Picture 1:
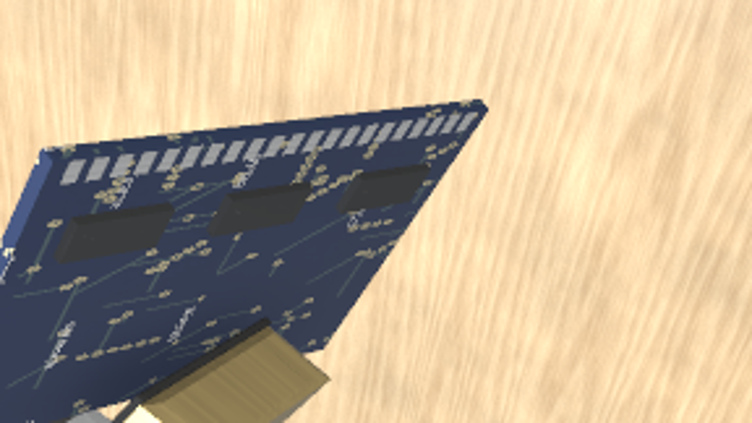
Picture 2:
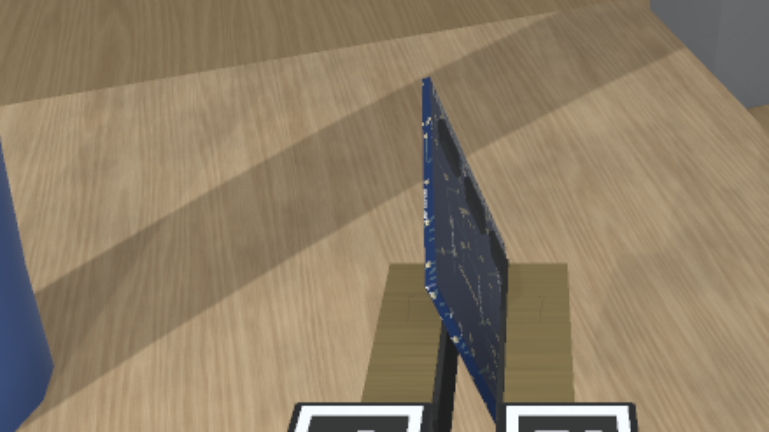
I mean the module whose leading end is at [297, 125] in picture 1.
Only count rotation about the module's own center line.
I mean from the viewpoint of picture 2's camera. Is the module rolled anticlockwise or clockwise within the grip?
anticlockwise

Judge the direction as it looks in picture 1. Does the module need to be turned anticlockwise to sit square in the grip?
yes

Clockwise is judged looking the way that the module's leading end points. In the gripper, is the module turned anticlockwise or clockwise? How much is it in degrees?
anticlockwise, 18°

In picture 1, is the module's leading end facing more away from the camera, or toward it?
toward
